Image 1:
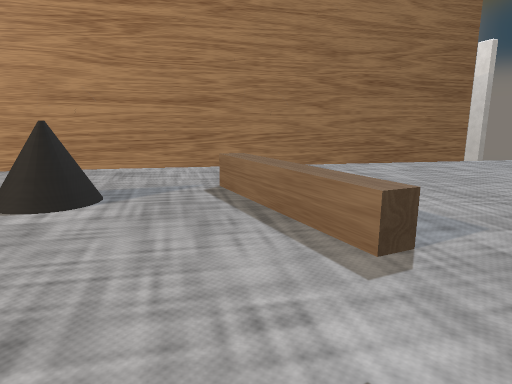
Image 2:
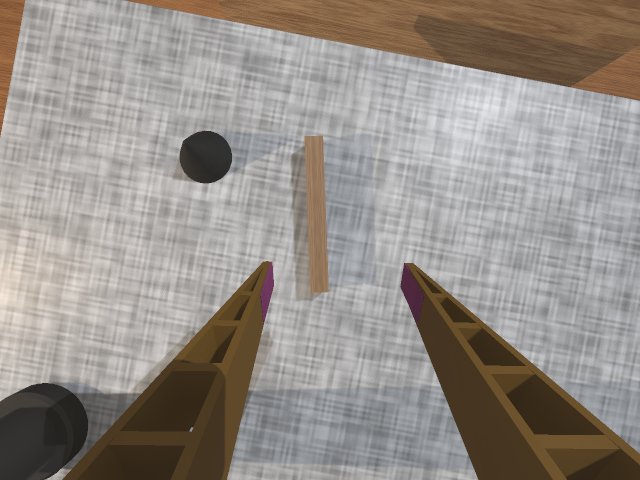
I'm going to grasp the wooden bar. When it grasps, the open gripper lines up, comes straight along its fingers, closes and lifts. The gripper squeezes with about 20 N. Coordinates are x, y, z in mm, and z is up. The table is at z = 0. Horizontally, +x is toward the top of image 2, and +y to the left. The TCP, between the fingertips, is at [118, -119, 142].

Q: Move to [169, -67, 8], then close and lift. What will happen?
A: A finger hits the wooden bar on the way in.

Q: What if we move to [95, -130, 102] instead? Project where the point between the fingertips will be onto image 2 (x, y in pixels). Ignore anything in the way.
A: [351, 300]

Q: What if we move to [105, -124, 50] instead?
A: [336, 274]

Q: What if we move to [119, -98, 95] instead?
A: [302, 262]

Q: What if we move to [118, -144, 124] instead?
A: [379, 270]

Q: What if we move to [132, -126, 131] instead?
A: [348, 246]

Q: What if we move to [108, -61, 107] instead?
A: [245, 281]

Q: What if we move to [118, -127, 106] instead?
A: [346, 266]

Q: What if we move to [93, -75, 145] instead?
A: [252, 322]
